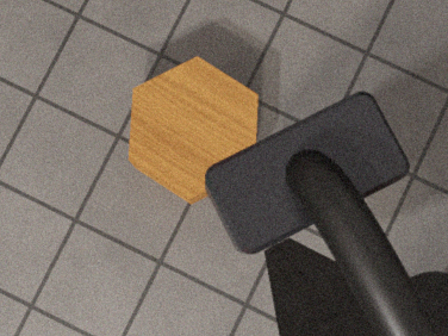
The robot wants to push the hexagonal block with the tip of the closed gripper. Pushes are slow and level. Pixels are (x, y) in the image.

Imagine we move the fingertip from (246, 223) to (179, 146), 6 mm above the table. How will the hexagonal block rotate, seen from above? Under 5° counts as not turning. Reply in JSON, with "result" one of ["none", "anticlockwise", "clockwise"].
{"result": "clockwise"}
